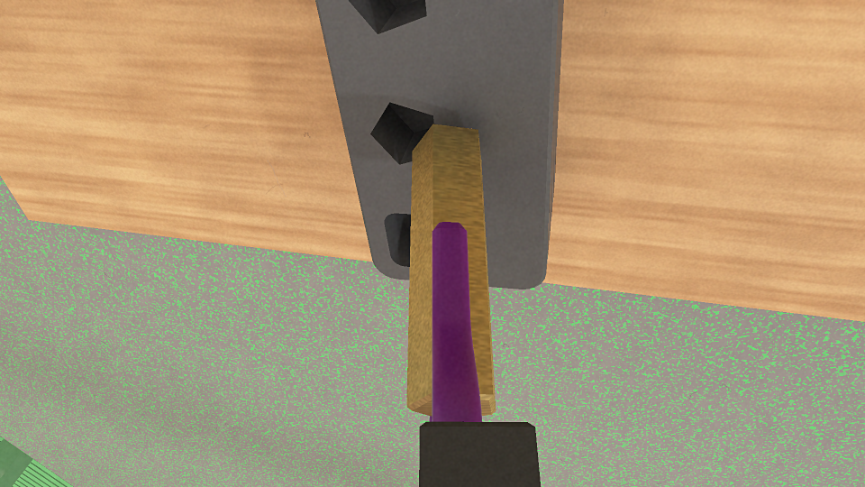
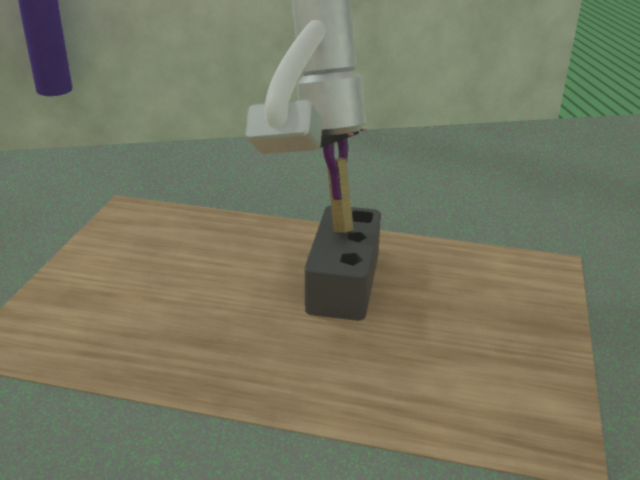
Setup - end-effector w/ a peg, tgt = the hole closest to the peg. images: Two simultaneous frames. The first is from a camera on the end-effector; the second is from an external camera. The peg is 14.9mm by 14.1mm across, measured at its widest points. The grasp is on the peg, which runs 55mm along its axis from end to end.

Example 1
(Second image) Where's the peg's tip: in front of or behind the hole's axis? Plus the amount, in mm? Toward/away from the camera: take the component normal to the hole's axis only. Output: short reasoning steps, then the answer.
The second image: tip at x=343, y=231, hole at x=356, y=236
The first image: tip at x=449, y=145, hole at x=405, y=135
Let g be the gap along the axis, d the offset away from the second image's camera, and s the offset to the right in the second image
s ≈ -10.1 mm
In the second image it looks 3.5 mm out along the axis: 0.85 g + 0.53 d + 0.01 s = 3.5
In the first image it looks 9.0 mm across the axis (right is positive): 0.59 d - 0.81 s = 9.0
Solving: g = 3.4 mm, d = 1.4 mm
Final answer: behind, 1.4 mm
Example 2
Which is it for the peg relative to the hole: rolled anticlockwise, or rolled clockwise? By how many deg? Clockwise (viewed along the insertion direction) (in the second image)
anticlockwise, 1°
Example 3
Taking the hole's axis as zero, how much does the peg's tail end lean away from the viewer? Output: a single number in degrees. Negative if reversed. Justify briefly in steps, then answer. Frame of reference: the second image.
If it were straight, the peg would be seen about 58° from end-on
It's seen about 78° from end-on
Its tail end leans 78 - 58 = 20° away from the viewer, so its tip points toward the viewer
Final answer: 20
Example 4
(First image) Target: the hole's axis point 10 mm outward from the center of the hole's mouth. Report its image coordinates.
x=393, y=160
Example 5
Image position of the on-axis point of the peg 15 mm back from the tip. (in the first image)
x=450, y=204
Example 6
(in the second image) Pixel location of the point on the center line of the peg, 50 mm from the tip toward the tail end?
x=336, y=165
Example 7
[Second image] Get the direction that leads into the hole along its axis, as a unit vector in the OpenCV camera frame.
[-0.01, 0.85, 0.53]
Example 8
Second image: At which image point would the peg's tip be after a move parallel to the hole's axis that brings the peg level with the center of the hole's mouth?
x=343, y=235
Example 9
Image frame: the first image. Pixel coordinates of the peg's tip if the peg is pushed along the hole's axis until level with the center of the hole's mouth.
x=452, y=136
